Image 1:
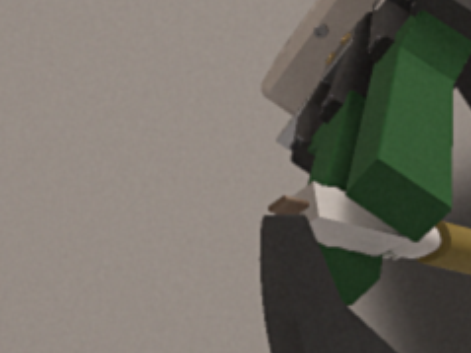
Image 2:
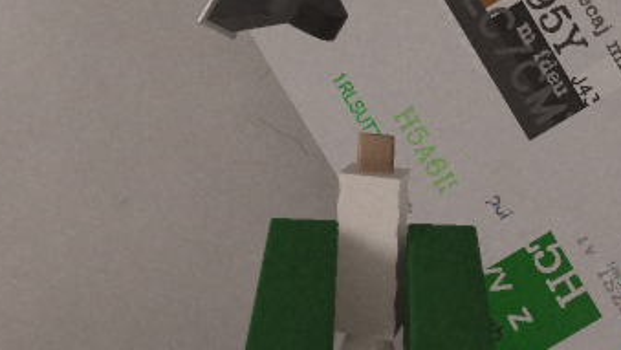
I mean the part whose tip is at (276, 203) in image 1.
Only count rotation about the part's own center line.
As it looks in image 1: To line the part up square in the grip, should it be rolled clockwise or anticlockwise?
Anticlockwise

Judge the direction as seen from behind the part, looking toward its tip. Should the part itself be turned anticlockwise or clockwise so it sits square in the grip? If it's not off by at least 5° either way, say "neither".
Clockwise

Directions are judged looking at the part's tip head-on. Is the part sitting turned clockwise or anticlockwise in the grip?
Clockwise

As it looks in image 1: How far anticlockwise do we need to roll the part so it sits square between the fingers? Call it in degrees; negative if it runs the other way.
15.7
